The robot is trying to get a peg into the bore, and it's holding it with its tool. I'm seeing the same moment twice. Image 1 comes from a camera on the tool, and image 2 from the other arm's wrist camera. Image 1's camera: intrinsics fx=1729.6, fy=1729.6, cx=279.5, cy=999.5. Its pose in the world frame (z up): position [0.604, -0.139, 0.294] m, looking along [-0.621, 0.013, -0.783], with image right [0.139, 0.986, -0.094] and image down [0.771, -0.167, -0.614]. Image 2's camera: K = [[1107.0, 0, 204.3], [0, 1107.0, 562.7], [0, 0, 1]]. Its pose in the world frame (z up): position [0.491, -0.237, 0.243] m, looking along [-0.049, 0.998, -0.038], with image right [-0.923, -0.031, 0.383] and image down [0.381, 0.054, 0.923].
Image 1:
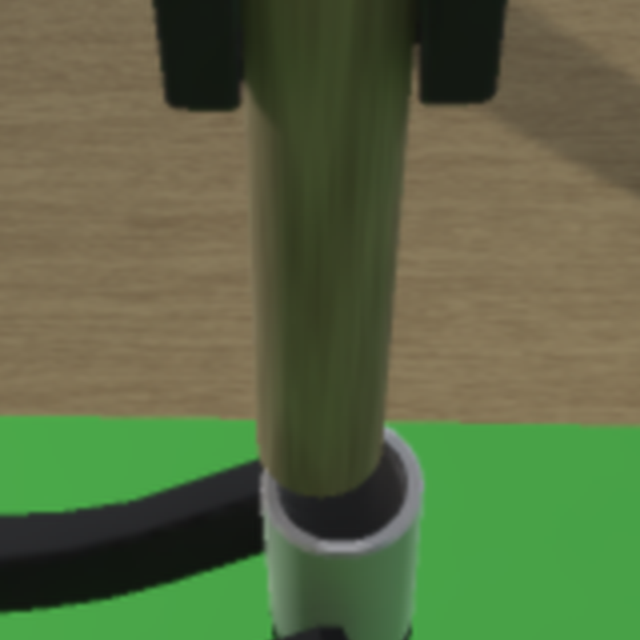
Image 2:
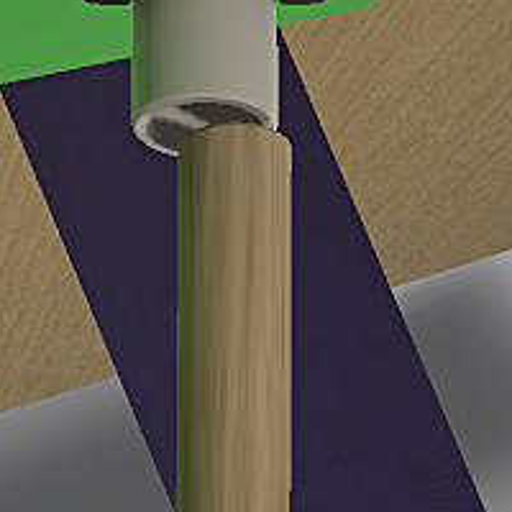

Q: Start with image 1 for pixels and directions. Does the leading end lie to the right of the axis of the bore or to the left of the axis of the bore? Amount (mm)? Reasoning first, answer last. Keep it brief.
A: Leading end at (319, 445), bore at (342, 483)
Gap along the axis ≈ 2.1 mm
Pushed straight in, it lands at (320, 458)
Its miss has a component of 21.7 px to the left
Scale that way ≈ 10.69 px/mm
Offset = 21.7 / 10.69 = 2.0 mm
Final answer: Left, 2.0 mm
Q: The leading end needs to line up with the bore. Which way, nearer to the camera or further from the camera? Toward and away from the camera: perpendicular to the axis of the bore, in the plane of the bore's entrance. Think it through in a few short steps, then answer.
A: Image 1: leading end at (319, 445), bore at (342, 483)
Image 2: leading end at (234, 143), bore at (204, 129)
Let g be the gap along the axis, d the offset away from image 1's camera, and s the offset to the right in image 1
s ≈ -2.0 mm
In image 1 it looks 3.4 mm out along the axis: 0.54 g + 0.84 d + 0.01 s = 3.4
In image 2 it looks 1.3 mm out along the axis: 0.91 g + 0.08 d + 0.41 s = 1.3
Solving: g = 2.1 mm, d = 2.7 mm
Final answer: Nearer
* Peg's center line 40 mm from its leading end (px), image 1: (326, 116)
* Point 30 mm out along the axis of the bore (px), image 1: (342, 265)
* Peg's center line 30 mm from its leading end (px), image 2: (233, 432)
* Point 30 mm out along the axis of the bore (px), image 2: (204, 414)
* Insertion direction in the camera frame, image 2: [0.00, -1.00, 0.05]
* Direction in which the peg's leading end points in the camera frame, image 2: [0.01, -1.00, 0.03]
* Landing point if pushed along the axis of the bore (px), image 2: (234, 123)
